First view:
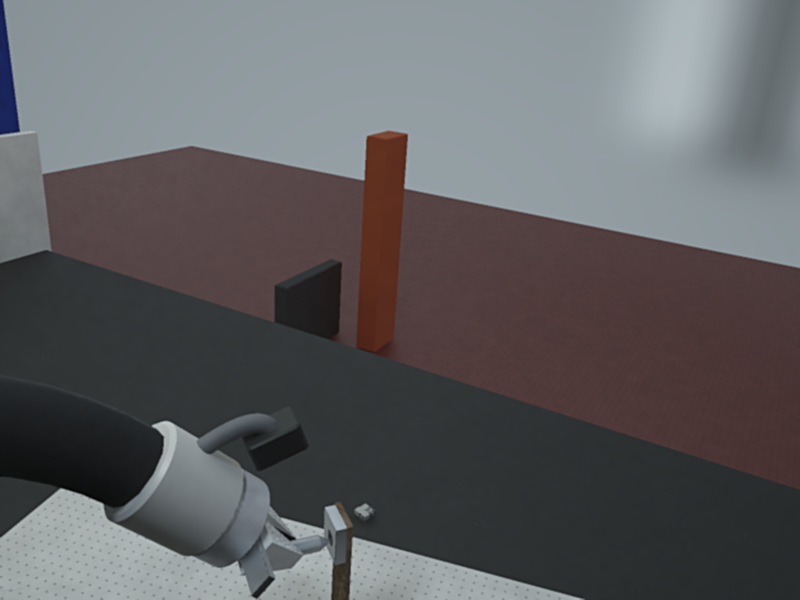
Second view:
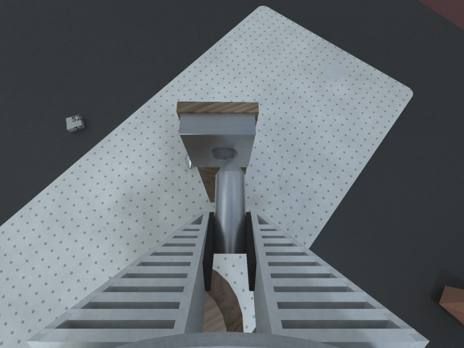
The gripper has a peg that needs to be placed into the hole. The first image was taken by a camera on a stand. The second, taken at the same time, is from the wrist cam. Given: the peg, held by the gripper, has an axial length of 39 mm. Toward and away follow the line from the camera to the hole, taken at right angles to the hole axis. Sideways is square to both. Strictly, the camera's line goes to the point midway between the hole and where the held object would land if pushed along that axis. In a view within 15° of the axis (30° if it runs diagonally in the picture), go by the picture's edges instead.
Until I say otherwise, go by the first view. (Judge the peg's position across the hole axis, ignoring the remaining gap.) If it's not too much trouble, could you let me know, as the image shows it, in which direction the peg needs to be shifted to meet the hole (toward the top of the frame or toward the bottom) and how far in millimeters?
Toward the top of the frame, 2 mm

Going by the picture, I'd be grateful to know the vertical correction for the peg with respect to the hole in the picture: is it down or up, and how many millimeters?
Up, 2 mm

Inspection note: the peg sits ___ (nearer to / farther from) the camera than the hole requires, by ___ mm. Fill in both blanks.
Nearer to, 2 mm

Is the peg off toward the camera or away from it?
toward
